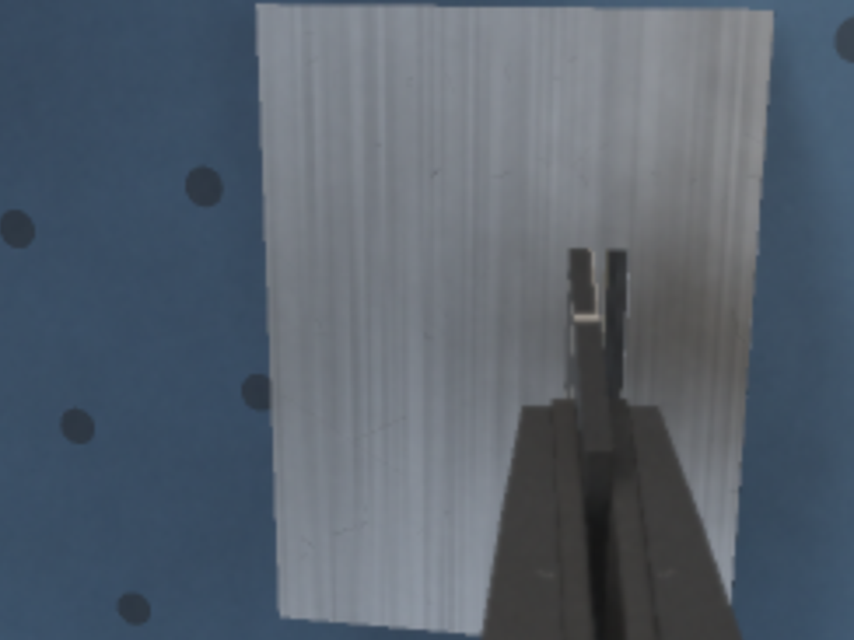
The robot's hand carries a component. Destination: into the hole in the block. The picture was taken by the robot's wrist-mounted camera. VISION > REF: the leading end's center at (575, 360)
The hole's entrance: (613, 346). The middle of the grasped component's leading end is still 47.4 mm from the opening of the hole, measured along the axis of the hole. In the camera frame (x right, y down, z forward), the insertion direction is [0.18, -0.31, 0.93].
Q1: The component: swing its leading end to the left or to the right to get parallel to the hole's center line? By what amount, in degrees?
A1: 10 deg right
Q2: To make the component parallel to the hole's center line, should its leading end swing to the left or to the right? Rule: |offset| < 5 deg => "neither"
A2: Right
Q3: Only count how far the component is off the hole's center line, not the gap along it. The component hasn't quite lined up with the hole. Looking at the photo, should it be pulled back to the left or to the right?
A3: It should be pulled back to the left.
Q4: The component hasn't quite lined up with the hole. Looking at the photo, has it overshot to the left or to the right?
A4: It has overshot to the right.
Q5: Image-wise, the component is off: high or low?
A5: High
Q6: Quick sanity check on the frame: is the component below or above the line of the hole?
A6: Above
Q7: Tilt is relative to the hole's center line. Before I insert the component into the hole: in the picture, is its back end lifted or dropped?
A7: Dropped
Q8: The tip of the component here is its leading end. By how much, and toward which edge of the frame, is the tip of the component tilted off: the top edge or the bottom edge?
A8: 20° toward the top edge
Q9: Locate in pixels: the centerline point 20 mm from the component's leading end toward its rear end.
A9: (585, 484)
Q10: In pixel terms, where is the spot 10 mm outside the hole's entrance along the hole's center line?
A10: (605, 362)
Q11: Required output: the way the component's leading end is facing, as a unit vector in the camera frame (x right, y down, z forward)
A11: [0.00, -0.62, 0.79]
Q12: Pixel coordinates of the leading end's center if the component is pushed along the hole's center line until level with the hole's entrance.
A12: (625, 286)
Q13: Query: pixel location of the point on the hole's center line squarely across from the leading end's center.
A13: (561, 439)
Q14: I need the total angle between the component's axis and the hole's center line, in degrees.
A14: 22
